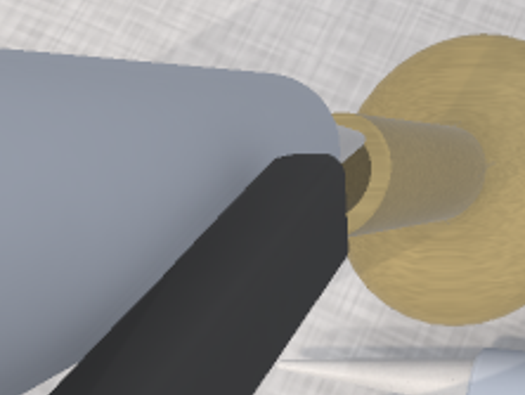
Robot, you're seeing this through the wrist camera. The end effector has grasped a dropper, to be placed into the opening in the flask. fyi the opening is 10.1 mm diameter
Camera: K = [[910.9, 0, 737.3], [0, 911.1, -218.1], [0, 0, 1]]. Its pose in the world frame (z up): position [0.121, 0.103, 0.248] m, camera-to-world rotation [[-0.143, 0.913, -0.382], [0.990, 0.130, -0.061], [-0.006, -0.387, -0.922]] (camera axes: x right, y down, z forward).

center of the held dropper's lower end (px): (357, 139)
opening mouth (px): (329, 175)
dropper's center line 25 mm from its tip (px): (309, 150)
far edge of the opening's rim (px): (289, 174)
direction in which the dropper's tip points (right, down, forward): [-0.20, 0.32, 0.93]
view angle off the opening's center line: 23°
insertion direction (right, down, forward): [0.01, 0.39, 0.92]
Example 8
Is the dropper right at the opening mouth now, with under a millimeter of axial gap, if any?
yes
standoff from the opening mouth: 0 mm
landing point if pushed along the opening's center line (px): (358, 140)
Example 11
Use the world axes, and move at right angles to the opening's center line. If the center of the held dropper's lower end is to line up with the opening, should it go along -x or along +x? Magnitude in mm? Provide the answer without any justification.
+x, 4 mm
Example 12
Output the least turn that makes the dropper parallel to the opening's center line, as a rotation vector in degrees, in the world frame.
[12, -2, 0]
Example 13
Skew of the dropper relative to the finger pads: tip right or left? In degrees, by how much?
left, 12°
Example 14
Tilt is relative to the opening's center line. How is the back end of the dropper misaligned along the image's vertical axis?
Tilted down
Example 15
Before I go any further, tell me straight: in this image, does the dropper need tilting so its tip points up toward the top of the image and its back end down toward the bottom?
No
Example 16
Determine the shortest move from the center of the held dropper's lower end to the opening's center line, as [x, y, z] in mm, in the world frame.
[4.4, -2.2, 0.0]
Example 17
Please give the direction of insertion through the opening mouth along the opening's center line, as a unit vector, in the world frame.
[0.00, 0.00, -1.00]
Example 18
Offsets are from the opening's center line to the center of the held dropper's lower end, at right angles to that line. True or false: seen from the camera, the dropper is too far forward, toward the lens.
True
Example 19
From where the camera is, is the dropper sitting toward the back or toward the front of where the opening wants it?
front
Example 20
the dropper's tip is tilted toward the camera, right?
no
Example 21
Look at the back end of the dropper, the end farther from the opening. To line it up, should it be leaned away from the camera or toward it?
Away
